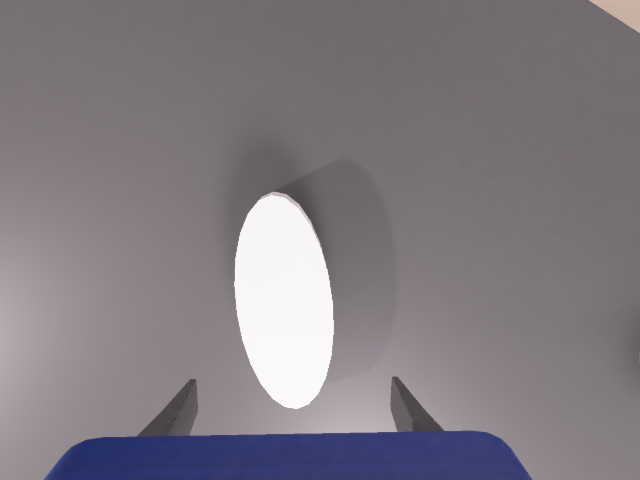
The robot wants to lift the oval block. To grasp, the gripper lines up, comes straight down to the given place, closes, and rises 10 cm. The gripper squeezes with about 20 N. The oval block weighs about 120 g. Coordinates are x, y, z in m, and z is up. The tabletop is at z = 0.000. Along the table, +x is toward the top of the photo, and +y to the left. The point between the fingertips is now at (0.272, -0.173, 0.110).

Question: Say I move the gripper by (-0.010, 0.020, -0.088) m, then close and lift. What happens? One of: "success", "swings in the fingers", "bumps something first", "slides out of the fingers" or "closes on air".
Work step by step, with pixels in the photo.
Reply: Open fingertips: (200, 326) and (330, 325)
Their height above the table: 0.022 m
Way in: clear.
Between the pads: nothing. They close 0.003 m short of it.
Answer: closes on air

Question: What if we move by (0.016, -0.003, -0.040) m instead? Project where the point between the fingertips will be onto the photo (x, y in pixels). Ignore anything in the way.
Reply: (301, 318)

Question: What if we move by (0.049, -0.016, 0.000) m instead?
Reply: (333, 281)

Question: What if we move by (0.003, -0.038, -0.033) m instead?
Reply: (372, 347)

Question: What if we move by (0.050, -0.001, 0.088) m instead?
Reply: (290, 432)

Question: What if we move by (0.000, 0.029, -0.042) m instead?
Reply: (239, 347)

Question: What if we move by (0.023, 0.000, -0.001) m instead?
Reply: (294, 342)

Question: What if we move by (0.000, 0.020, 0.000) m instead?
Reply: (246, 394)
